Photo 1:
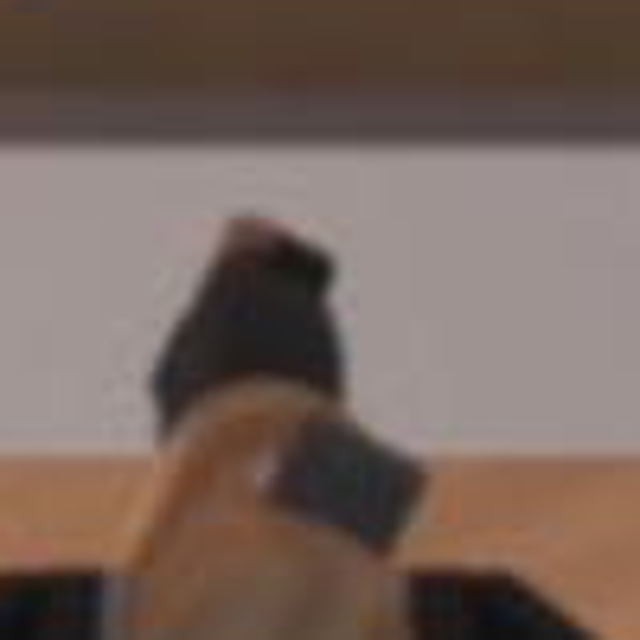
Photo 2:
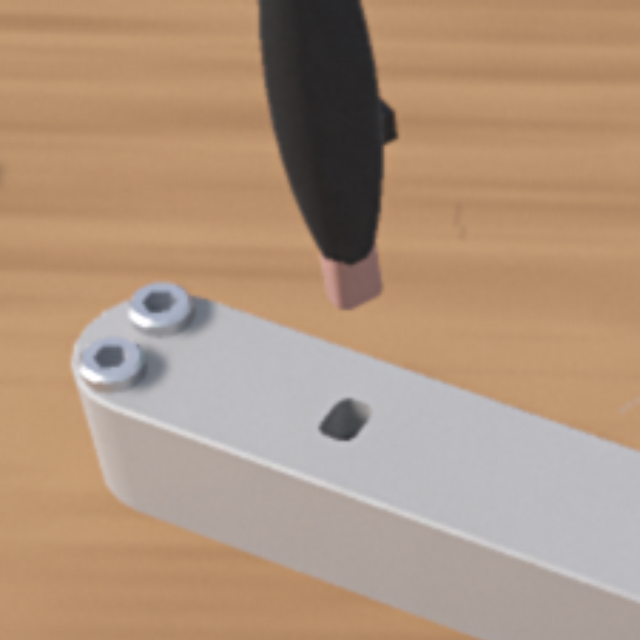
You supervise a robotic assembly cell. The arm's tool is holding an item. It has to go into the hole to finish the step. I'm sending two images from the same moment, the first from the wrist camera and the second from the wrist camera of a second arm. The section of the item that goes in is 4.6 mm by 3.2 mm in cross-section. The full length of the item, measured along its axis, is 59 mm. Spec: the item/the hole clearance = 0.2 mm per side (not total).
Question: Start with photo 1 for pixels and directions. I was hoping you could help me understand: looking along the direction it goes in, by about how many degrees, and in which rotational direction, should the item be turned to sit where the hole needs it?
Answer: 27° counterclockwise
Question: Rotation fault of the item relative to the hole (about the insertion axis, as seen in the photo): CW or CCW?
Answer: CW
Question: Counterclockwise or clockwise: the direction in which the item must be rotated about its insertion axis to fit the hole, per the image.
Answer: counterclockwise
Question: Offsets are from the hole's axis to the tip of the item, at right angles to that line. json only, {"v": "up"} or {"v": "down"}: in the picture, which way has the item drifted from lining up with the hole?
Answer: {"v": "up"}
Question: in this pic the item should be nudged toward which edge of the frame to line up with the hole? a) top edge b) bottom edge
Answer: b
